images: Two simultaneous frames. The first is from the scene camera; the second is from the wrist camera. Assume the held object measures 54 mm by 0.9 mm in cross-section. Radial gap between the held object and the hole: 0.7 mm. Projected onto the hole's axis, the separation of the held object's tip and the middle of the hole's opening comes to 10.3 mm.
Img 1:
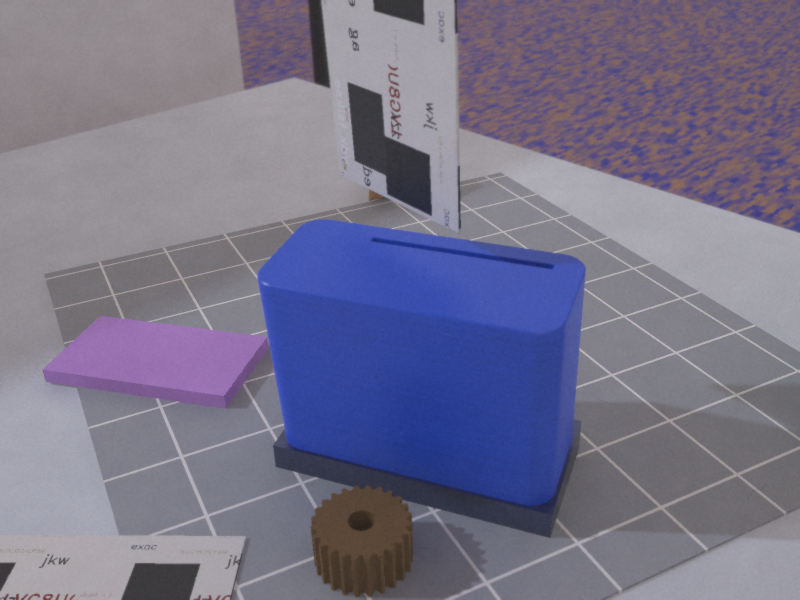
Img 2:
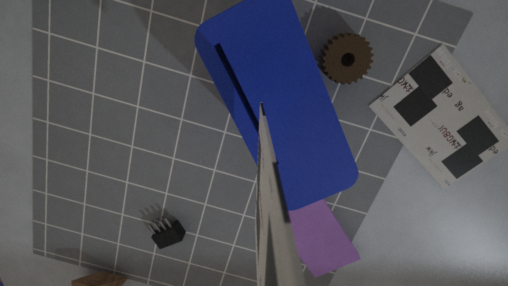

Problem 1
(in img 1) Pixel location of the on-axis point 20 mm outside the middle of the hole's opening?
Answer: [458, 191]

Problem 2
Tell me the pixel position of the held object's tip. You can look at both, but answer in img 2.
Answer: [258, 168]

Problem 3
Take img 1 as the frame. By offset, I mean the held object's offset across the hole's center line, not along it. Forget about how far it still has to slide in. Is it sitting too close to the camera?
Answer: No

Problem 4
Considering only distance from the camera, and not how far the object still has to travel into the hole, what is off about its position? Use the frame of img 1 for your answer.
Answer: It is too far from the camera

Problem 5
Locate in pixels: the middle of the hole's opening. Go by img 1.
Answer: [459, 252]

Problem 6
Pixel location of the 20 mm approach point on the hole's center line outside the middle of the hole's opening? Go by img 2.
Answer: [248, 121]

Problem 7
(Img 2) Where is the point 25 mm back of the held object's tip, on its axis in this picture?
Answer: [261, 201]

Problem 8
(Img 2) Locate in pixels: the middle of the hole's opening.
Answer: [248, 108]

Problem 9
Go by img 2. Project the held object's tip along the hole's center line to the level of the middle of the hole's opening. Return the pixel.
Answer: [257, 158]

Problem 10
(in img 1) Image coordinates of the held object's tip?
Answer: [396, 201]

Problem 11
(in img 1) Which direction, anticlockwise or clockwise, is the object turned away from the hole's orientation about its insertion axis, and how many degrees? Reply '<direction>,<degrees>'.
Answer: clockwise,28

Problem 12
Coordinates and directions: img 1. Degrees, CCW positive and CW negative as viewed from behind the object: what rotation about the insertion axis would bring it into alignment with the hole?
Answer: 28°

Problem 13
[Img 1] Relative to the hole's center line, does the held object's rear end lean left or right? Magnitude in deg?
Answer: 0 degrees

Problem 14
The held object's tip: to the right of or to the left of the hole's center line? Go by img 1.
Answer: Left

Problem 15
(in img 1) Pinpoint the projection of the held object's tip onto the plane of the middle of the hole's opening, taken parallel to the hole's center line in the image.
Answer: [398, 231]

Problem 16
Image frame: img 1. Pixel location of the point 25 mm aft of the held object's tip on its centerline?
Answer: [391, 123]

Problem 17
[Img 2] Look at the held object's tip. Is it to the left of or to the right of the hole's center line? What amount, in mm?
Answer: 2.5 mm right
